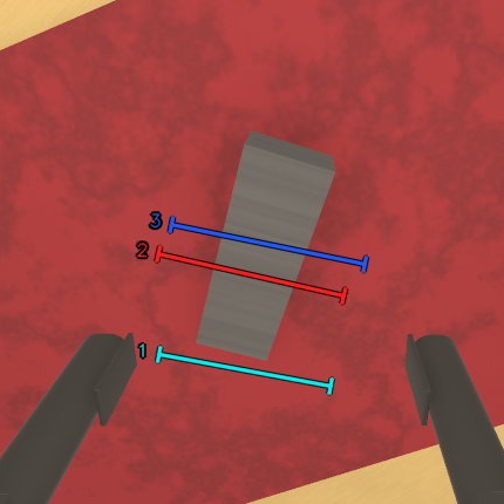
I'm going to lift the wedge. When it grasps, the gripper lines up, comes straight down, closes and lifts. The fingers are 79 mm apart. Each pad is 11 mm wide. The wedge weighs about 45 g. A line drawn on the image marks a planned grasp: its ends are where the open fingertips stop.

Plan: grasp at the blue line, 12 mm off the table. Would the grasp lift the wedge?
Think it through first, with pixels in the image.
Open fingertips: (171, 224) and (364, 264)
Way in: clear.
The fingers overlap it by 7 mm from their tips.
Width at the pads: 33 mm
Once gripped, the pads press on it head-on.
Weight: about 45 g
Center of mass: (266, 233), 3 mm horizontally from the middle of where it's gripped
The pads can hold that.
Answer: Yes
